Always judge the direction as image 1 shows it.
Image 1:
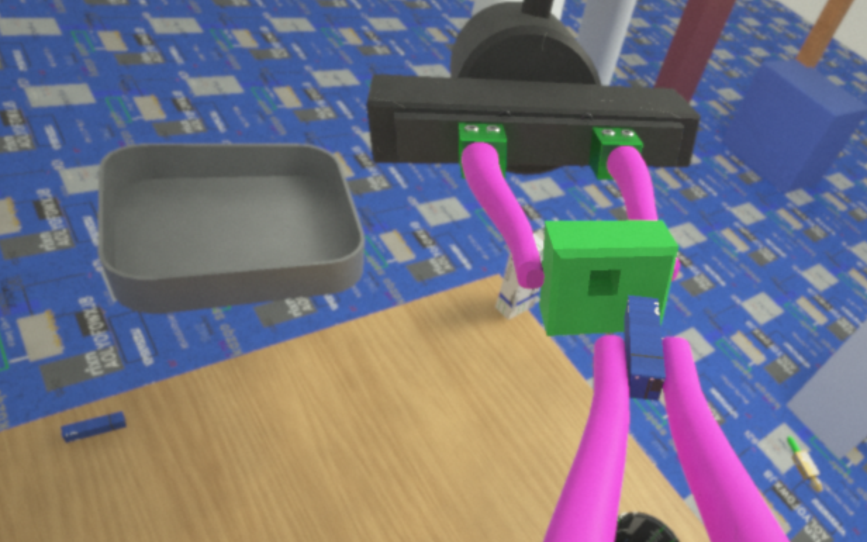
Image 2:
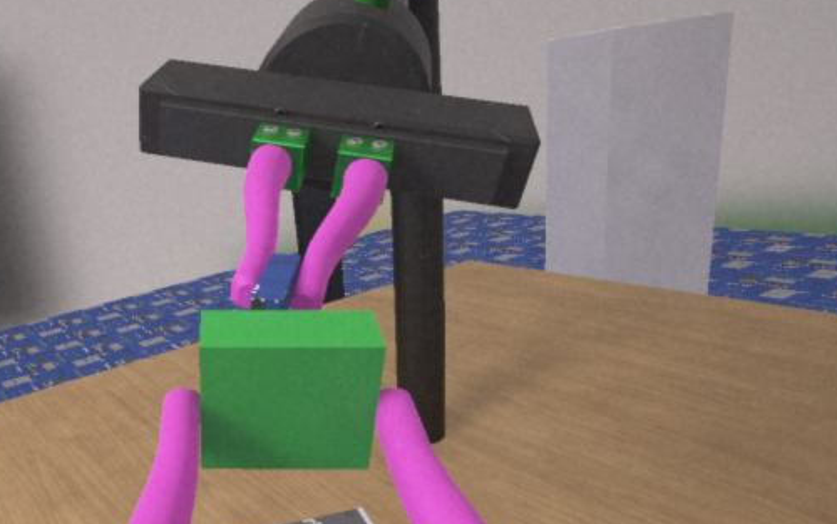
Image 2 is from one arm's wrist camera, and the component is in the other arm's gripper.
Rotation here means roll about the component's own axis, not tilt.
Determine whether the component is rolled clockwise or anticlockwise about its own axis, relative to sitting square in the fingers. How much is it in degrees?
6° clockwise

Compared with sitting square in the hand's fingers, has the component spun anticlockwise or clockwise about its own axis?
clockwise

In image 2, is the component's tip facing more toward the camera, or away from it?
toward
